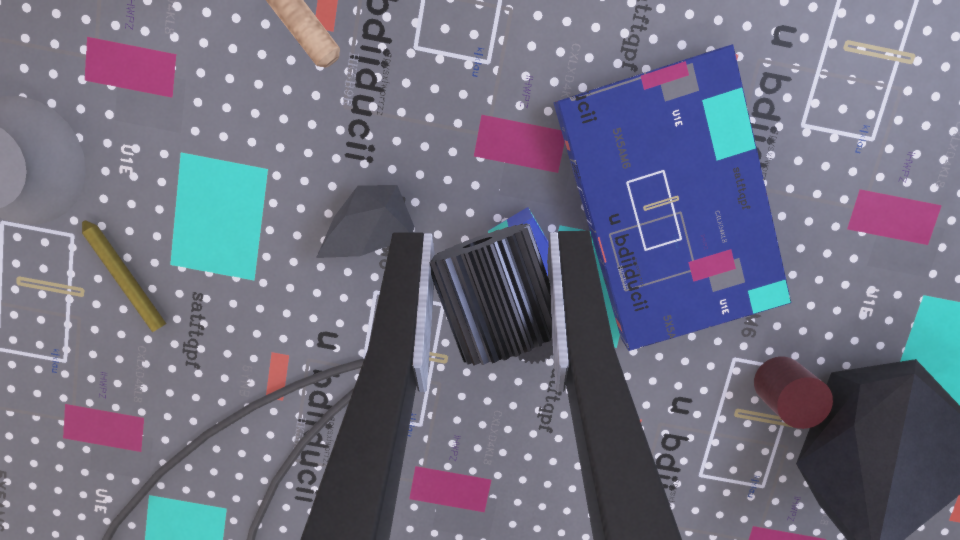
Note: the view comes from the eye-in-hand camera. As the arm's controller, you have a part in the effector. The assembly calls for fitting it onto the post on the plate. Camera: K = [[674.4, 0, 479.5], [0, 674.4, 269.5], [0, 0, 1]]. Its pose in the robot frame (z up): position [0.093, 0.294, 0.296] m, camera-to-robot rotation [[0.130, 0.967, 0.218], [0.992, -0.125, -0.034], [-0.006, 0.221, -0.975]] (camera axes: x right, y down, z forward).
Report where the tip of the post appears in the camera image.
(332, 62)
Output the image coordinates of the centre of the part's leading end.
(477, 242)
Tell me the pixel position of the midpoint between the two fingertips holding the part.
(490, 246)
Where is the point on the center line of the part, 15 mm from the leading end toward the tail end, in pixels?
(500, 306)
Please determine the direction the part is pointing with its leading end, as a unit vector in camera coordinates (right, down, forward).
[-0.34, -0.93, -0.15]
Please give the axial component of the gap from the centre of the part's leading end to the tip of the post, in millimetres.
47.7
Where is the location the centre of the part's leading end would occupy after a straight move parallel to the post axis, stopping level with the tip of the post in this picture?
(336, 59)
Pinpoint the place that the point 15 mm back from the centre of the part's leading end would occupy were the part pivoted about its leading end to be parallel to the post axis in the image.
(518, 295)
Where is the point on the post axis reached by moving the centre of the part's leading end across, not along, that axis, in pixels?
(473, 245)
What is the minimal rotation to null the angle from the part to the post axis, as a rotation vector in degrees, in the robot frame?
[-2, 3, 17]
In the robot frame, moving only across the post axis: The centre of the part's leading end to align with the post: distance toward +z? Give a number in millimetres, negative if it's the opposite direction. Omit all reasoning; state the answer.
+0.8
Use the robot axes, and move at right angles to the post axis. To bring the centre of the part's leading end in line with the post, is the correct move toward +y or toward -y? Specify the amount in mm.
0.9 mm -y
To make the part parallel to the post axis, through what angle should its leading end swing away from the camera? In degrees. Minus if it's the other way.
-1
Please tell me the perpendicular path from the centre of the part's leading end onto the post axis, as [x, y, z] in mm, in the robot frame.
[0.5, -0.9, 0.8]
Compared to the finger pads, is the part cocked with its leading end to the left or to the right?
Left
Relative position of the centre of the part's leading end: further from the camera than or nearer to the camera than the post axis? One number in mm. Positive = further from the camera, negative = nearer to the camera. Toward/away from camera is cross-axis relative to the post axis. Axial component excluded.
+0.7
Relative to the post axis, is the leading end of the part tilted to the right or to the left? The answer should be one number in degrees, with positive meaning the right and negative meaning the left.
+18
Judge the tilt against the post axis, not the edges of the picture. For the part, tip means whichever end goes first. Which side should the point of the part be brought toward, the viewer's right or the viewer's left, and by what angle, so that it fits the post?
The viewer's left, 18°
